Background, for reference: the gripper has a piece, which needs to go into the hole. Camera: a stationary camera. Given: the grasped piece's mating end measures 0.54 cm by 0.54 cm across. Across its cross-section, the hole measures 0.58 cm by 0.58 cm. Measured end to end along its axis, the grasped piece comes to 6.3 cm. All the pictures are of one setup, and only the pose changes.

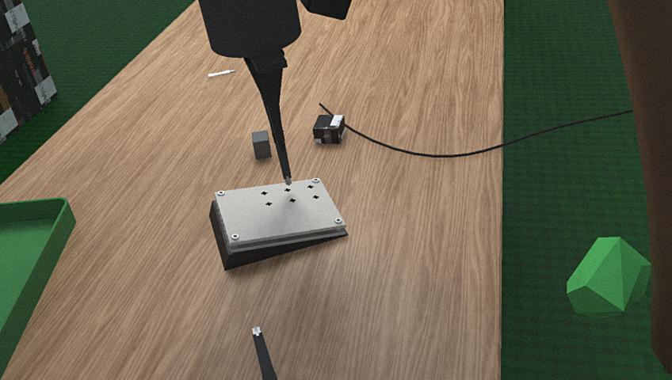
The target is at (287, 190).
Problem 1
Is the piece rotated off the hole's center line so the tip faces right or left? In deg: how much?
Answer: Right, 10.1 deg
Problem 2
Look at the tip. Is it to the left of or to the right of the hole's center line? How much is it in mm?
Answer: Right, 1.1 mm
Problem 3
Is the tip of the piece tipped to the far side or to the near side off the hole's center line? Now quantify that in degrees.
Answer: Far side, 3.7 deg
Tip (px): (288, 183)
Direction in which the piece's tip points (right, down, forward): [0.13, 0.79, 0.60]
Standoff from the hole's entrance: 9.8 mm

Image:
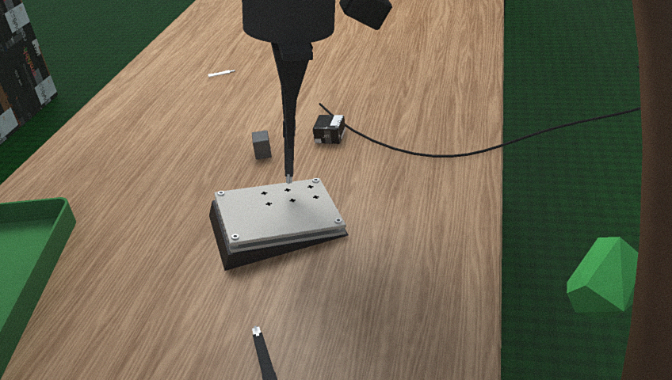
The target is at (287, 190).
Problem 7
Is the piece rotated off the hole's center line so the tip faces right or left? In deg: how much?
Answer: 0.0 deg
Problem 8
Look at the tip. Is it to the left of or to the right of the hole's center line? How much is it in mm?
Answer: Right, 1.3 mm
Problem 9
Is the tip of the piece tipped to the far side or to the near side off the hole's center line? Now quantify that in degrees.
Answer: 0.0 deg
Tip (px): (289, 182)
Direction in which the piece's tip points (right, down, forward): [-0.04, 0.84, 0.54]
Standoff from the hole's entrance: 12.5 mm

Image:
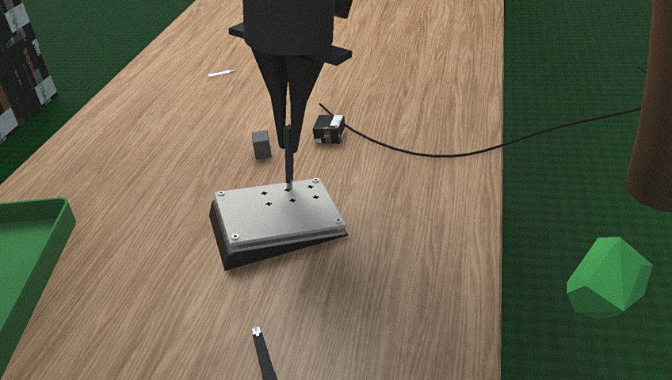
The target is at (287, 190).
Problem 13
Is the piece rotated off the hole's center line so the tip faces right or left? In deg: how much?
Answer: Right, 0.6 deg
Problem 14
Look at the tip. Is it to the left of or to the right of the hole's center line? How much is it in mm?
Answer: Right, 1.9 mm
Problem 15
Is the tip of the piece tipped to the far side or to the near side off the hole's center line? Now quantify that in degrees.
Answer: Near side, 3.5 deg
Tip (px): (289, 188)
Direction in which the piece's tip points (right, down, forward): [-0.03, 0.87, 0.49]
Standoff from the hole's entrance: 0.3 mm

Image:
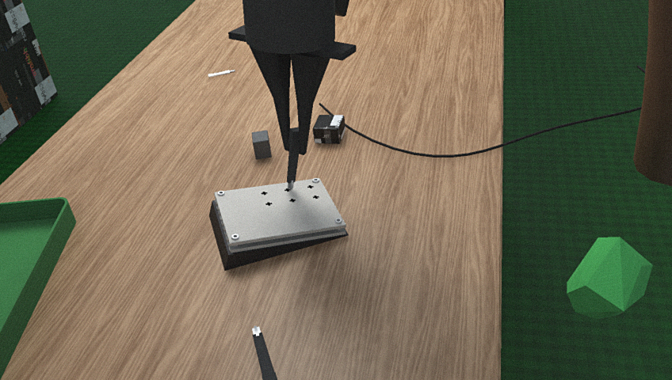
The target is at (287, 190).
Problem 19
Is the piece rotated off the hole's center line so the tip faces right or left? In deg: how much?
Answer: Left, 4.9 deg
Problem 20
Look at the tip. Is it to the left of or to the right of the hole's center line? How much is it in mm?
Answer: Right, 2.4 mm
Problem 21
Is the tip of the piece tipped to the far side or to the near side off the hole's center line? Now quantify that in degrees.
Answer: Far side, 2.1 deg
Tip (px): (290, 188)
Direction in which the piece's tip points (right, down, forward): [-0.13, 0.82, 0.56]
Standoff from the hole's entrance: 2.5 mm

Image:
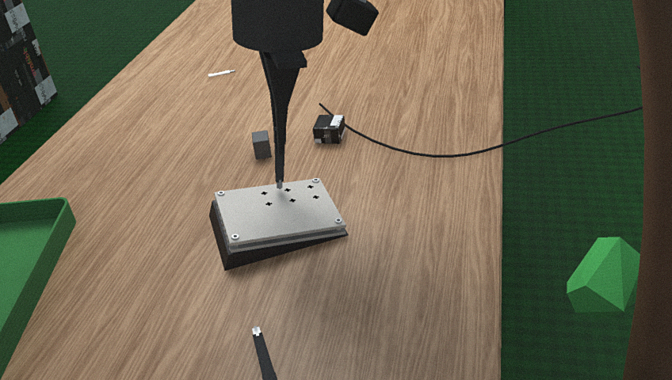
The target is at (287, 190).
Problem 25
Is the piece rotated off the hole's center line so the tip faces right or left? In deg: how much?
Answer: Left, 0.6 deg
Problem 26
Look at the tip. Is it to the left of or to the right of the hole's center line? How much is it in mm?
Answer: Left, 7.5 mm
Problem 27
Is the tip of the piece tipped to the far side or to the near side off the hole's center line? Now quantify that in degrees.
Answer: Far side, 2.0 deg
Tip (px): (279, 187)
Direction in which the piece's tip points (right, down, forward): [-0.06, 0.82, 0.57]
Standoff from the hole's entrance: 3.8 mm

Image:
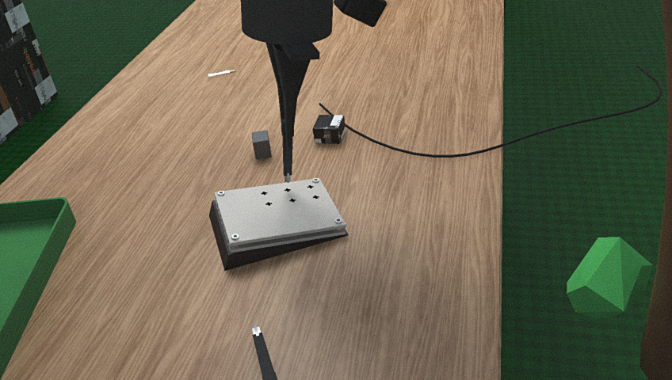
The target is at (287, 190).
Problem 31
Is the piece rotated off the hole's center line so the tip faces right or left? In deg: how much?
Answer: 0.0 deg
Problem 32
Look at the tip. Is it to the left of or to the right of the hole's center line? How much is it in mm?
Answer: 0.0 mm
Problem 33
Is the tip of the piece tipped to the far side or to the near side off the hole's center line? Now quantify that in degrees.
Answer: 0.0 deg
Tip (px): (287, 181)
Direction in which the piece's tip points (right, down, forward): [-0.04, 0.84, 0.54]
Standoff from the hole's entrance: 9.6 mm

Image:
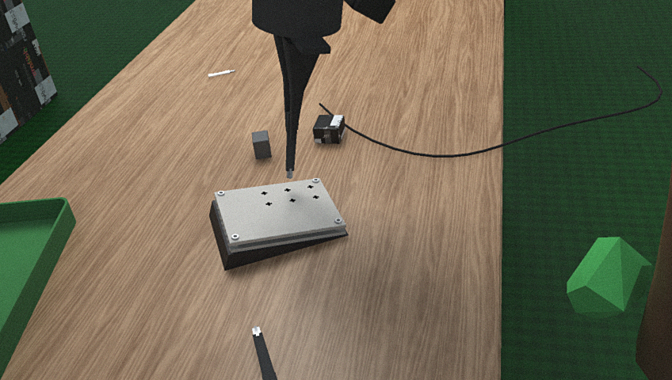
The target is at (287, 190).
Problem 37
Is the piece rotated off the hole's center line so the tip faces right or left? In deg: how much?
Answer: Left, 2.6 deg
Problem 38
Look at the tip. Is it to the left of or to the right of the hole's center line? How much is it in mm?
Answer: Right, 1.7 mm
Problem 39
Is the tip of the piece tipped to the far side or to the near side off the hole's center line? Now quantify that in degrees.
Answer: Near side, 7.9 deg
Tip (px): (289, 177)
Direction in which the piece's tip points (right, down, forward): [-0.08, 0.91, 0.42]
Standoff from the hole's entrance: 13.1 mm

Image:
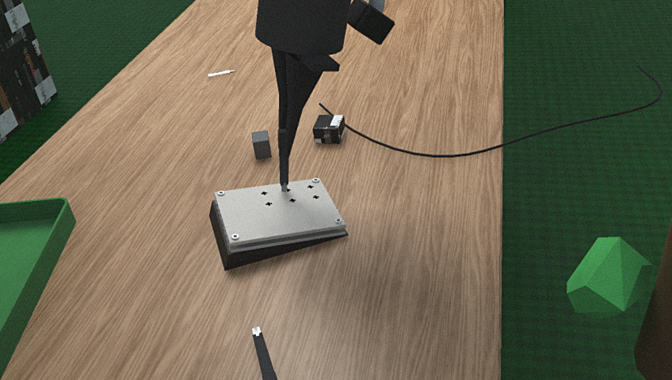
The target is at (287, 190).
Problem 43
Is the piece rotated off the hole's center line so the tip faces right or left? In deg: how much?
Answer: 0.0 deg
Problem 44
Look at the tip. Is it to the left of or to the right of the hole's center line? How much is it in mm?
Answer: Left, 3.2 mm
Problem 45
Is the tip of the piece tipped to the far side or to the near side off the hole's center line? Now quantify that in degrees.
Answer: 0.0 deg
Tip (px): (284, 190)
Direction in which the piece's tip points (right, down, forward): [-0.04, 0.84, 0.54]
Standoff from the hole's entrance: 0.7 mm
